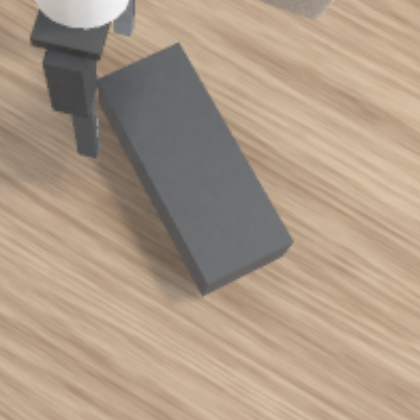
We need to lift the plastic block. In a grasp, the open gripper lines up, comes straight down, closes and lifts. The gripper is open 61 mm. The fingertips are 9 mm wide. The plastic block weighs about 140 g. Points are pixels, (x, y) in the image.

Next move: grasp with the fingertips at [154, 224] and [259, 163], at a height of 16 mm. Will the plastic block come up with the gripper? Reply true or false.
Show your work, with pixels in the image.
Way in: clear.
The fingers overlap it by 14 mm from their tips.
Width at the pads: 45 mm
Once gripped, the pads press on it head-on.
Weight: about 140 g
Center of mass: [190, 168], 16 mm horizontally from the middle of where it's gripped
The pads can hold that.
Answer: true
